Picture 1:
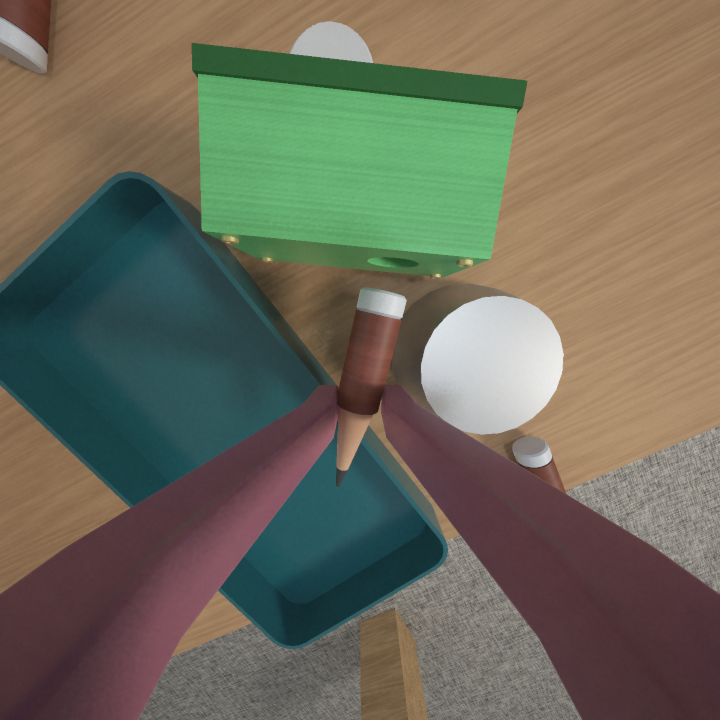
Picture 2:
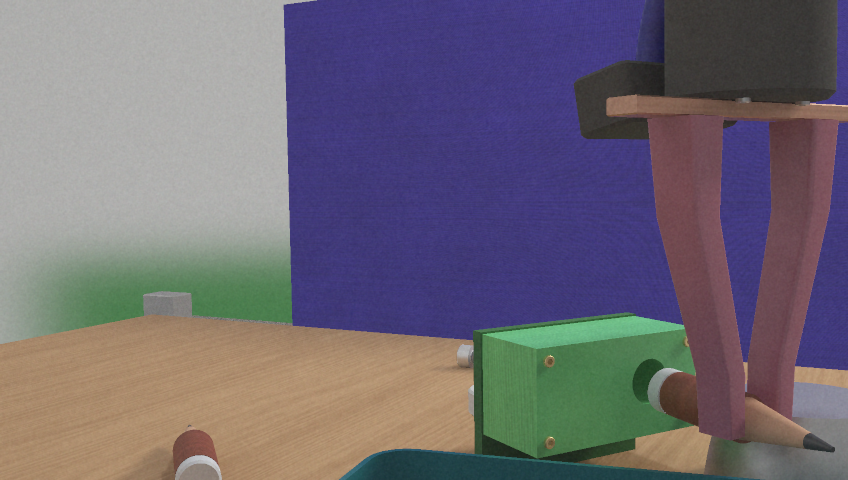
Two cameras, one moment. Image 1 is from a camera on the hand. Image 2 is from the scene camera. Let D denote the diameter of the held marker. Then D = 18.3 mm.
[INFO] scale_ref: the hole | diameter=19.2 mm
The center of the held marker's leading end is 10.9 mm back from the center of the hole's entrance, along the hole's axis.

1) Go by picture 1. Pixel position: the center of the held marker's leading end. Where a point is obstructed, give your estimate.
[384, 292]
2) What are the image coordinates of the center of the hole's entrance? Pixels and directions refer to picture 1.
[392, 262]
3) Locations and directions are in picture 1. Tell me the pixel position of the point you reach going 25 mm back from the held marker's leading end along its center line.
[369, 354]
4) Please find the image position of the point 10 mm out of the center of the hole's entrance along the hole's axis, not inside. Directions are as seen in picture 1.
[389, 290]
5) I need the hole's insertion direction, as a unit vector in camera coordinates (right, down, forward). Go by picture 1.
[0.09, -0.98, -0.19]
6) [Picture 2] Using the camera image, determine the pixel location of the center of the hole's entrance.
[649, 381]
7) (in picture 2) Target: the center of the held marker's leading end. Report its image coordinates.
[664, 389]
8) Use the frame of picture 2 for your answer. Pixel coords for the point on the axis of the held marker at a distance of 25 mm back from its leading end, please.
[705, 403]
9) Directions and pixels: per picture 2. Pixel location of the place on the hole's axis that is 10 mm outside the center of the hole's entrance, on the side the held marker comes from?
[666, 386]
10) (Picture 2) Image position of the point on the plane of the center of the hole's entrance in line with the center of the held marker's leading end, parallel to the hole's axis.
[646, 384]
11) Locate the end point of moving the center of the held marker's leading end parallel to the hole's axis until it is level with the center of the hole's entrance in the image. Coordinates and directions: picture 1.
[387, 262]
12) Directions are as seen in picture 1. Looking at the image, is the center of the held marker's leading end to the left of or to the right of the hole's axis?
left
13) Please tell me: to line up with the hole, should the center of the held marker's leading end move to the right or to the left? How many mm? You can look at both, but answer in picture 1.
right, 2.1 mm
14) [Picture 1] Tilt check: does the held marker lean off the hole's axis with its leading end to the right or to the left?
right
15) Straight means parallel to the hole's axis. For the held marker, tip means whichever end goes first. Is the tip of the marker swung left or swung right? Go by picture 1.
It's swung right.
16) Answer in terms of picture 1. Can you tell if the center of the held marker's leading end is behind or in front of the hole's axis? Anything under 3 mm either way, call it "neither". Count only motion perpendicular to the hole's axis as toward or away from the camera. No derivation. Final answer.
neither
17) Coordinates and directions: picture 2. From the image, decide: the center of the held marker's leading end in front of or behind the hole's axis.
in front
